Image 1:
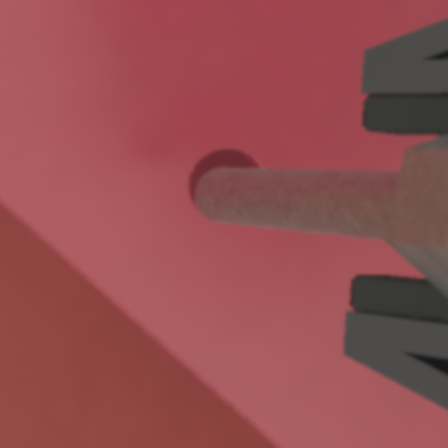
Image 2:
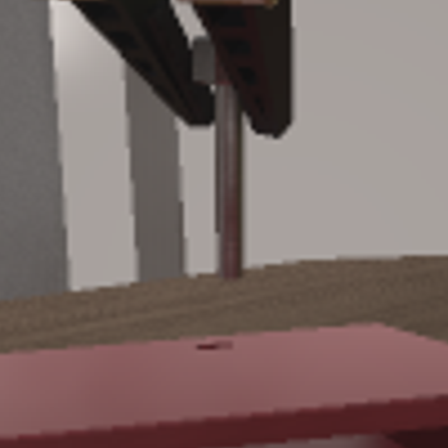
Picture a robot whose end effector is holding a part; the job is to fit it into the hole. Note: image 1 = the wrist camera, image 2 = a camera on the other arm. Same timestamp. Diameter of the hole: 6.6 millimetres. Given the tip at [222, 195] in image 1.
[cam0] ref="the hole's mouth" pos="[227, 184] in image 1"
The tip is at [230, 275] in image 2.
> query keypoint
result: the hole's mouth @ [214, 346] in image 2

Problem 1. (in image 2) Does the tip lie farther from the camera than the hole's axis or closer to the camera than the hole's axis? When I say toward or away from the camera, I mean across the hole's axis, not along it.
farther
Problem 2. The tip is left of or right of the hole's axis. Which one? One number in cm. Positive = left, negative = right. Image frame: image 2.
-0.35
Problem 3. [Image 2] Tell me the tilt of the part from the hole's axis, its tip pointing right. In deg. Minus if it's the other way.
-3
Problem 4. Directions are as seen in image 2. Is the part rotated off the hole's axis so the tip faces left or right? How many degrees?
3 degrees left
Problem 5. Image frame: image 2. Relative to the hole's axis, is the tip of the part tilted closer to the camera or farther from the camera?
farther
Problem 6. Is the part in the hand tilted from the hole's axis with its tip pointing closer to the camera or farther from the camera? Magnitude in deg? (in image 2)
13 degrees farther
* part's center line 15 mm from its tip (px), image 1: [318, 201]
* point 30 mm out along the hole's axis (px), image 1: [360, 266]
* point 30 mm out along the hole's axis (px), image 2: [203, 166]
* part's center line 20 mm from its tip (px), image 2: [229, 158]
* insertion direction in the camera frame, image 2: [0.06, 1.00, 0.07]
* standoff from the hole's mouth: 1.15 cm
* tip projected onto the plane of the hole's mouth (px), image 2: [235, 343]
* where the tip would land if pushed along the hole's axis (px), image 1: [183, 169]
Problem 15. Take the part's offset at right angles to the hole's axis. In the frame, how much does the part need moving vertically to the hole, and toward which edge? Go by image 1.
1.2 mm, toward the bottom edge
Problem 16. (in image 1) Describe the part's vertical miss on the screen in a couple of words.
Too far up
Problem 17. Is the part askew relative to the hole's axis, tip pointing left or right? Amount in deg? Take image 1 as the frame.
8 degrees left
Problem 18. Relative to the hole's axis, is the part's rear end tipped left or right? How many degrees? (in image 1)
8 degrees right
